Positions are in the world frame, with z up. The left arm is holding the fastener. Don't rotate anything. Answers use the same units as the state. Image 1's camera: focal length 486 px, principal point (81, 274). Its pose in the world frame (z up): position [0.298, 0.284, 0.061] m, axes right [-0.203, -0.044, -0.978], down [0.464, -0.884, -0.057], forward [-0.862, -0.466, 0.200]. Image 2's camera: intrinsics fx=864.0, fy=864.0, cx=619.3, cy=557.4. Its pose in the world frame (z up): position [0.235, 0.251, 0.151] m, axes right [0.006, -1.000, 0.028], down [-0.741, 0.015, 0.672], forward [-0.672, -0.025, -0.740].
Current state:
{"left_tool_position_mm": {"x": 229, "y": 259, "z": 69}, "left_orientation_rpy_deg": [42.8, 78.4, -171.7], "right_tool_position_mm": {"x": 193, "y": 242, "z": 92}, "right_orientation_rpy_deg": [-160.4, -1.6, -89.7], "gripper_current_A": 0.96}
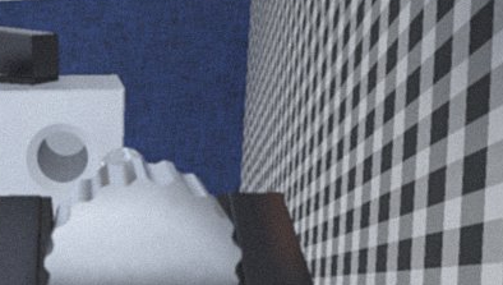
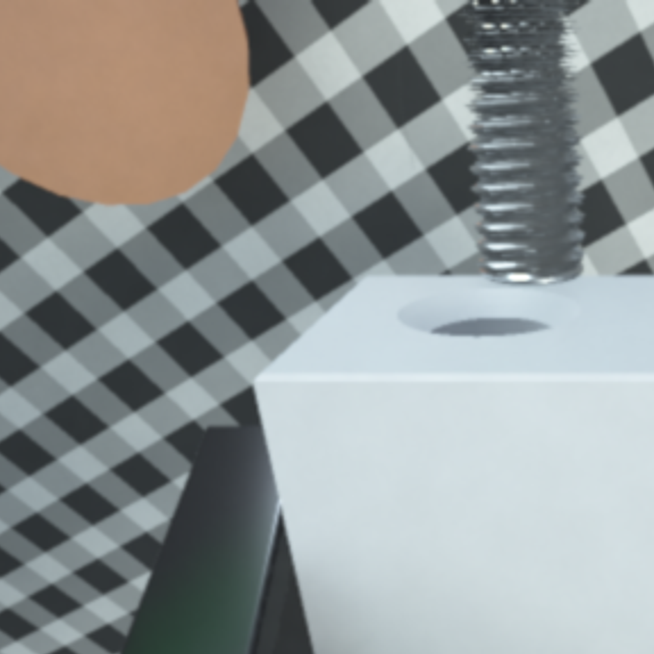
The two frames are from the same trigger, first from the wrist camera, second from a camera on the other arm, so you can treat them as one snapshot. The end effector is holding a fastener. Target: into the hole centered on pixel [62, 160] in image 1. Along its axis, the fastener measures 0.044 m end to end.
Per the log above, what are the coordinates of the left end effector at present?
{"x": 229, "y": 259, "z": 69}
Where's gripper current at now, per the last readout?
0.96 A
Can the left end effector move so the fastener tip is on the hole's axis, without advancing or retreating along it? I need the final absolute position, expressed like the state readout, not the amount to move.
{"x": 231, "y": 262, "z": 81}
